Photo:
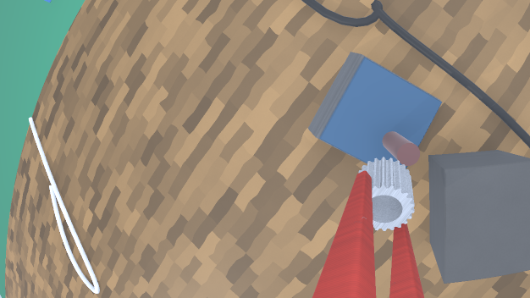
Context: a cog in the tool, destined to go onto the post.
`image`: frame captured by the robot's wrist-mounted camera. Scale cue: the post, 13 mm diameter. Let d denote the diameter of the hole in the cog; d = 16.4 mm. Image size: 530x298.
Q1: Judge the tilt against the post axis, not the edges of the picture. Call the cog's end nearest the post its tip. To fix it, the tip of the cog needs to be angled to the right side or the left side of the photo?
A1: It needs to be angled to the left side.

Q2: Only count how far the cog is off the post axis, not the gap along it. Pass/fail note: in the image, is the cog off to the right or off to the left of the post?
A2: Off to the left

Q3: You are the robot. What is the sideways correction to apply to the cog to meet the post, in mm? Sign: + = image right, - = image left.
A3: +15.8 mm

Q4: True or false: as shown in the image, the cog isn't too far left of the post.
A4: False

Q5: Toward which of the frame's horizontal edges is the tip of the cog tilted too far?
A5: Toward the top edge

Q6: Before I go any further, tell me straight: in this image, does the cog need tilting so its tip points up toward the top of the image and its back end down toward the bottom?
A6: No

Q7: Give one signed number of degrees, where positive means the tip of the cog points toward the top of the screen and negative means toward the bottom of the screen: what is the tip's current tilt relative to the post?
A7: 16

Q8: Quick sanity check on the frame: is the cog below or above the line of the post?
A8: Below

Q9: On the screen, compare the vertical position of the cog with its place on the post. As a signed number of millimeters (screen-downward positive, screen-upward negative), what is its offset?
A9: +10.1 mm
